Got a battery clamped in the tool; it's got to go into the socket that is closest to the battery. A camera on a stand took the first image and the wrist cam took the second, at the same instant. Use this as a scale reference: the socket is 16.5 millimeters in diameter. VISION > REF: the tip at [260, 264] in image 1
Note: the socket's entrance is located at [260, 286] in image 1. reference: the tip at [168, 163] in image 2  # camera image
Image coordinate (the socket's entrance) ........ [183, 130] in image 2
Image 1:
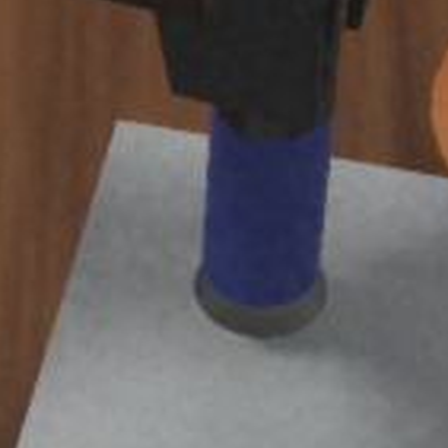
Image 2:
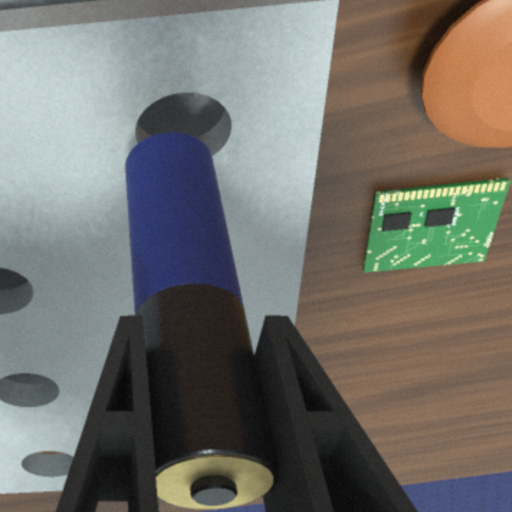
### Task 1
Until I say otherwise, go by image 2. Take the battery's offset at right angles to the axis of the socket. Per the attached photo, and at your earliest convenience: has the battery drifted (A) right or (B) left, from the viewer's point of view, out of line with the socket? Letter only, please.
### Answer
B

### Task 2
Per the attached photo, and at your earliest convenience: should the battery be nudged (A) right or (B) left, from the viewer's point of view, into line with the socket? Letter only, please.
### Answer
A
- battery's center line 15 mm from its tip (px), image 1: [267, 180]
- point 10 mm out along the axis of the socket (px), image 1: [265, 232]
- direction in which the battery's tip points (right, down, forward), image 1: [-0.05, 0.66, 0.75]
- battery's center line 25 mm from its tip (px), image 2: [186, 291]
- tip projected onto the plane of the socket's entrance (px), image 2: [164, 132]
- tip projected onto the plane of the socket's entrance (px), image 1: [256, 306]
